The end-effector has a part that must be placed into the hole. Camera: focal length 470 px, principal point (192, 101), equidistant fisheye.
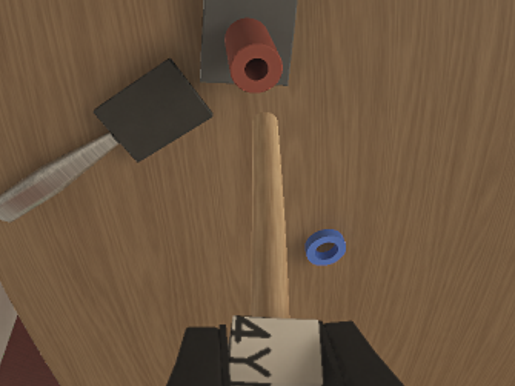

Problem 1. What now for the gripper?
Tilt the part's rear end 7° right and 4° towards the camera, pivoting on its tip. Shift the part 2.0 mm right and 5.8 mm towards the camera. Then guide it straight in.
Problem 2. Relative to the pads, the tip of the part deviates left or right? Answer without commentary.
right
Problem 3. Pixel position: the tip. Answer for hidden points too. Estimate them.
(264, 122)
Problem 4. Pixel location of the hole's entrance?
(256, 69)
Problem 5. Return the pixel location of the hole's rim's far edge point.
(259, 80)
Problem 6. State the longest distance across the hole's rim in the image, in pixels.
24 px
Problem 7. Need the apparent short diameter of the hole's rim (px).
22 px
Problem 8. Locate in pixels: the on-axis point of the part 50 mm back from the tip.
(269, 270)
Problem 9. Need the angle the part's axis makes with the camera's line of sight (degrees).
34°
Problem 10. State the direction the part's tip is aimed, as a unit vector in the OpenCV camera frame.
[0.10, -0.52, 0.85]
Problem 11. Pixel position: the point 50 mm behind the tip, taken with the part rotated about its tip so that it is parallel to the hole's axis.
(297, 250)
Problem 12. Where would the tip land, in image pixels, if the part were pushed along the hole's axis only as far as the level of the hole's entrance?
(255, 87)
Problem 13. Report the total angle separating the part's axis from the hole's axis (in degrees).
8°
